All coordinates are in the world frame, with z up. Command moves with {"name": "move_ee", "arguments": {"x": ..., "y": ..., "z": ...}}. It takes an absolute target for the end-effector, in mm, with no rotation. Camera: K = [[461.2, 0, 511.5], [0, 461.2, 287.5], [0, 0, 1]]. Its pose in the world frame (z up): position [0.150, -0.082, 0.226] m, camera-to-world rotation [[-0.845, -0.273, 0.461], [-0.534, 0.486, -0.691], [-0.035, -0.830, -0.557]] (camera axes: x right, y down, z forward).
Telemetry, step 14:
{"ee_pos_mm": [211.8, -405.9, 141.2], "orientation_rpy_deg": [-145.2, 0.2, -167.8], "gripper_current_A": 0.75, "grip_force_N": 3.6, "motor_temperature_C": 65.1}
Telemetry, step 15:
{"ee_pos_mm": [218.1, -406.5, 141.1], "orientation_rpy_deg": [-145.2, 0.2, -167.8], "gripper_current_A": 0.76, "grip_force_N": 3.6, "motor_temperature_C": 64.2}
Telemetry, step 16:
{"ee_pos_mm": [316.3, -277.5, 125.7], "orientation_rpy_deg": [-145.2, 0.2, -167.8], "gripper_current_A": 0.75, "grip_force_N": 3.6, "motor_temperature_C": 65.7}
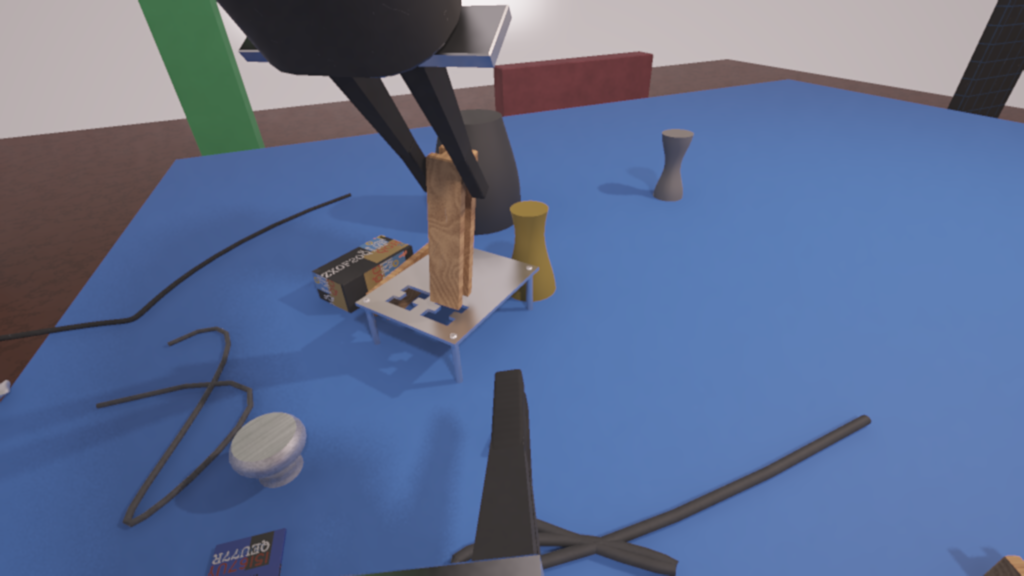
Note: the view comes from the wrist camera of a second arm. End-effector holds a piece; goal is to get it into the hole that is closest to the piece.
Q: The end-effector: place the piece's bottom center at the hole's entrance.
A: {"name": "move_ee", "arguments": {"x": 316.5, "y": -269.6, "z": 119.2}}
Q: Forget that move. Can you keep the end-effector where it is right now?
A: {"name": "move_ee", "arguments": {"x": 316.3, "y": -277.5, "z": 125.7}}
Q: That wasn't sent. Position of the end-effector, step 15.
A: [218.1, -406.5, 141.1]
